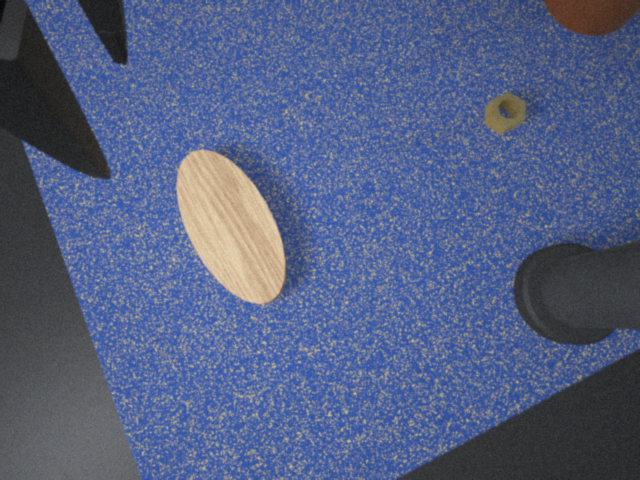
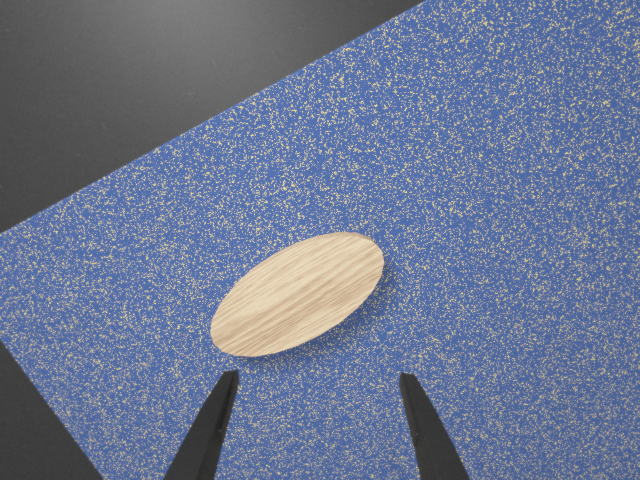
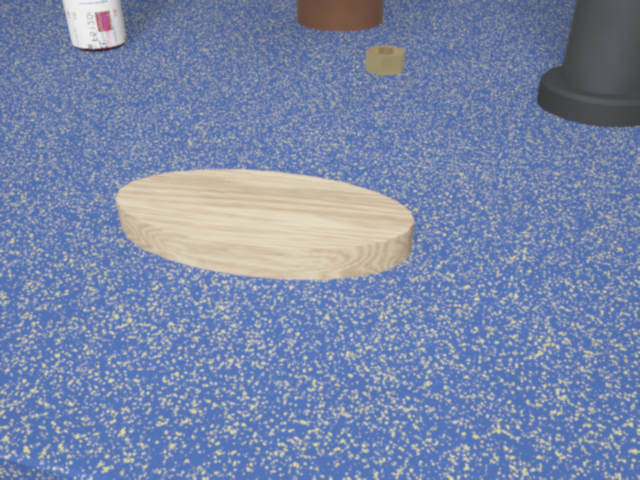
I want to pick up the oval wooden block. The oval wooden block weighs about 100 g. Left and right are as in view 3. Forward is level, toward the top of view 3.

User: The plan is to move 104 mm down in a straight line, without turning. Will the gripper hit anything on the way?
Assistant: No
